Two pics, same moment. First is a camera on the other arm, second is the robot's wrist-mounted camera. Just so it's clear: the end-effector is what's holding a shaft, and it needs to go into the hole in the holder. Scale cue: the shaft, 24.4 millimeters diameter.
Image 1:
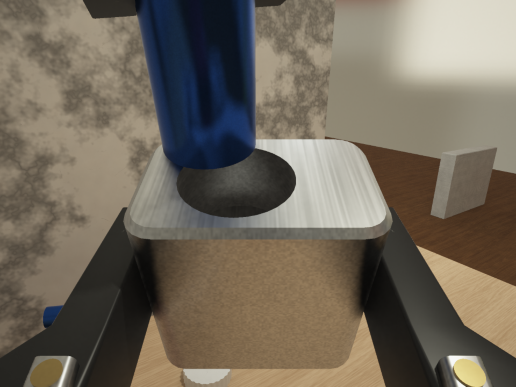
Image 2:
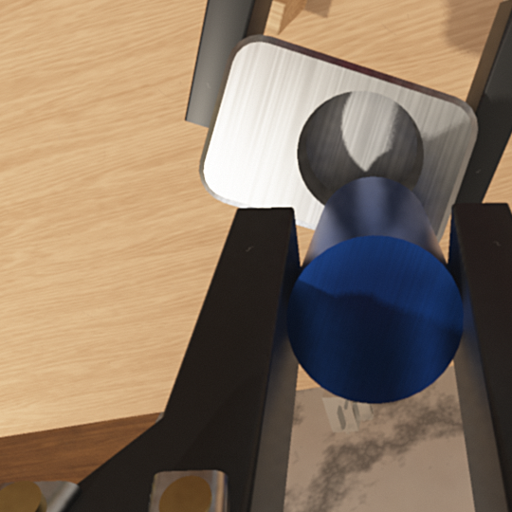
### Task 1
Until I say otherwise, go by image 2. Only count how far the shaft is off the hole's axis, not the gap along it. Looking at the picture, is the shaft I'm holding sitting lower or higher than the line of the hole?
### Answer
lower
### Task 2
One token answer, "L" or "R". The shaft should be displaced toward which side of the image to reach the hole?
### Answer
L
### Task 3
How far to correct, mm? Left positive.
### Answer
3 mm
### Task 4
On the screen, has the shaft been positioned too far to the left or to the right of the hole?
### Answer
It has been positioned too far to the right.
